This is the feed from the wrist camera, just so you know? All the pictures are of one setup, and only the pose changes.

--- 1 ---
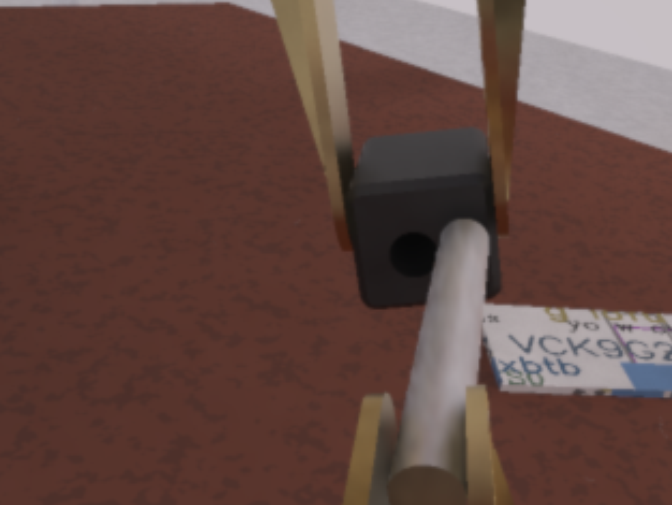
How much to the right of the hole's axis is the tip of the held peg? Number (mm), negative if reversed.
10.7
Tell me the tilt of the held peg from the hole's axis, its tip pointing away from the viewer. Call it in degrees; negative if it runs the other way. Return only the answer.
-0.9
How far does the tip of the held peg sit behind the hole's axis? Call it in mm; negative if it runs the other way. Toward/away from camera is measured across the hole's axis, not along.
-5.7
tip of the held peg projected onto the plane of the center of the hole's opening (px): [464, 233]

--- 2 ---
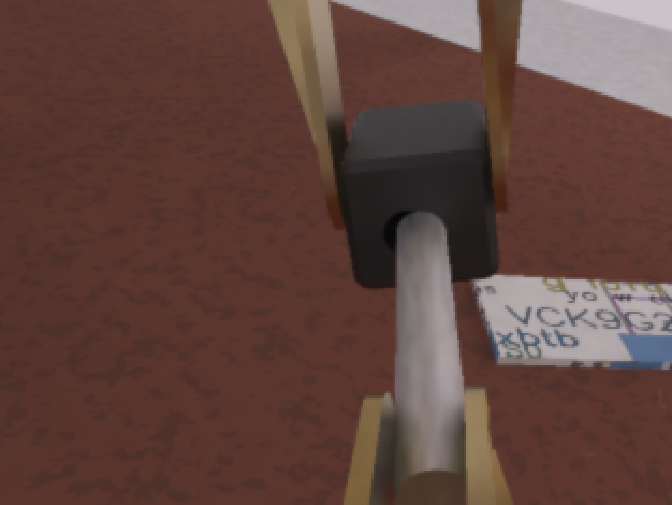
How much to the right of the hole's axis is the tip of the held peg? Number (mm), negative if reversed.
2.5
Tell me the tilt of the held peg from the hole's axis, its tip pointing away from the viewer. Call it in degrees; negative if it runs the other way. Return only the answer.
0.5
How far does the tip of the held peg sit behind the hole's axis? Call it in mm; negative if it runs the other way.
-0.5
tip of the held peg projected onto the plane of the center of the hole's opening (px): [421, 232]

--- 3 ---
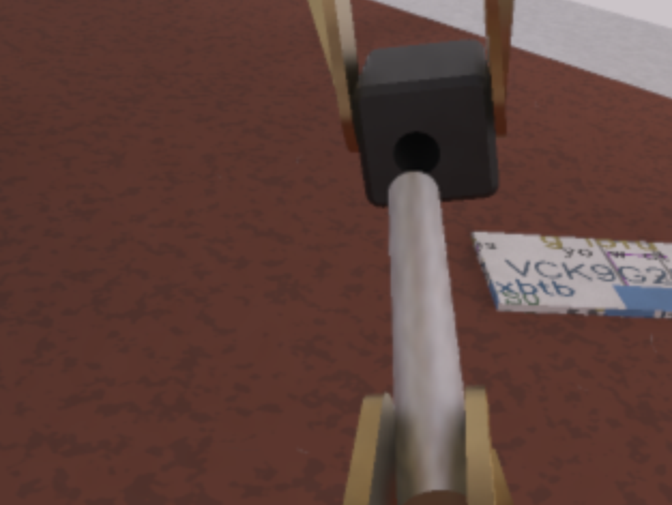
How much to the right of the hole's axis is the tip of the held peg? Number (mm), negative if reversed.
0.2
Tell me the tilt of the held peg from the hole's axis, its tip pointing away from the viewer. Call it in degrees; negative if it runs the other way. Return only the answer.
-7.8
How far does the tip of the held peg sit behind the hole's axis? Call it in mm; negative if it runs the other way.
-0.1
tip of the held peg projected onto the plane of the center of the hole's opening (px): [417, 153]

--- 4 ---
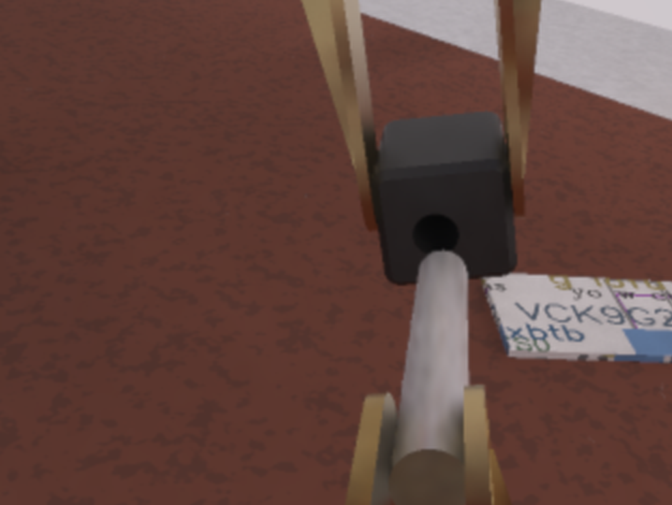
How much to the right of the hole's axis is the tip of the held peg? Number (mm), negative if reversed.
1.7
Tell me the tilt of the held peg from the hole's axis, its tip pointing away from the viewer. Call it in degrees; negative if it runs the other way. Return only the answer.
8.5
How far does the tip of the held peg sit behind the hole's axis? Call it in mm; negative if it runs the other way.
0.6
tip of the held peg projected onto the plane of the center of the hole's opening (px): [443, 237]

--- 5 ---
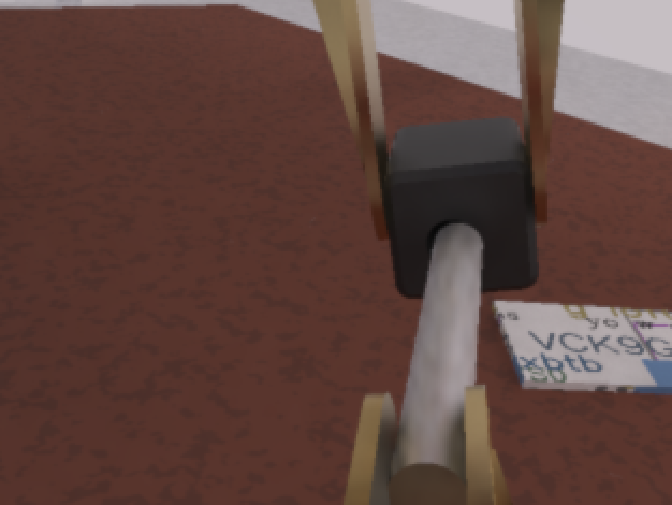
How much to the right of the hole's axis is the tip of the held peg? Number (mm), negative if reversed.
1.5
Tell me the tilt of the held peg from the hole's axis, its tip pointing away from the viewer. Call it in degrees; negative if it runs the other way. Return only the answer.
-0.1
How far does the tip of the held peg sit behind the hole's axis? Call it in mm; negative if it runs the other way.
-1.1
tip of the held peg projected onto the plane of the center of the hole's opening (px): [458, 238]

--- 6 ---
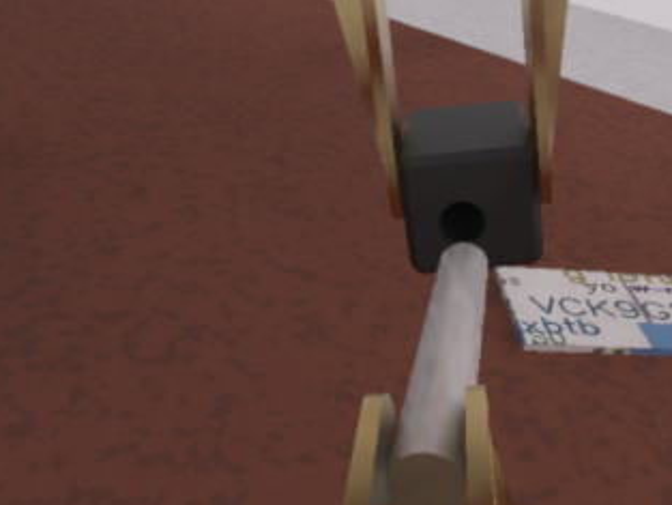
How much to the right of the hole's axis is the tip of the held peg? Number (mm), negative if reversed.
0.0
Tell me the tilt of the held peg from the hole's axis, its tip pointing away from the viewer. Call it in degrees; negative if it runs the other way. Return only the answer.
7.0
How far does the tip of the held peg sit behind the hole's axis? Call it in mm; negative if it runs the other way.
1.6
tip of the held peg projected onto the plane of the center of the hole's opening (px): [462, 229]
